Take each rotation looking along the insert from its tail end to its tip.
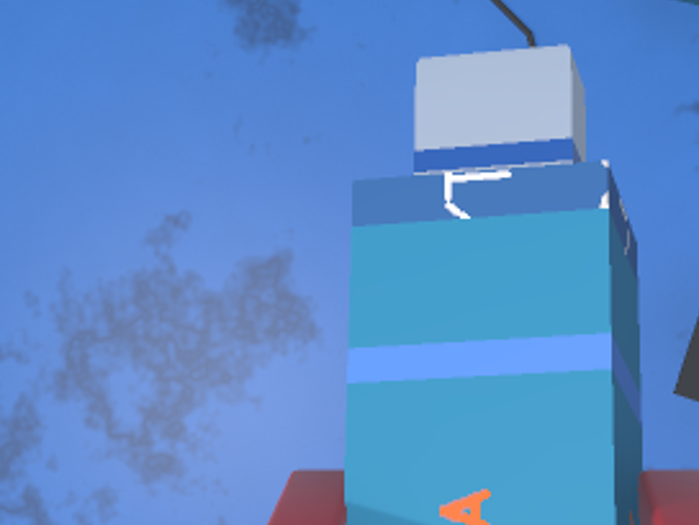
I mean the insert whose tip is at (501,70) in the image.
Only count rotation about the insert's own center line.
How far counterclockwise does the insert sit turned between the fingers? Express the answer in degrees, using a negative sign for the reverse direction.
11
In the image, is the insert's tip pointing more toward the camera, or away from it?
away
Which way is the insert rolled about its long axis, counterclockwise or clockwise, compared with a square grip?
counterclockwise
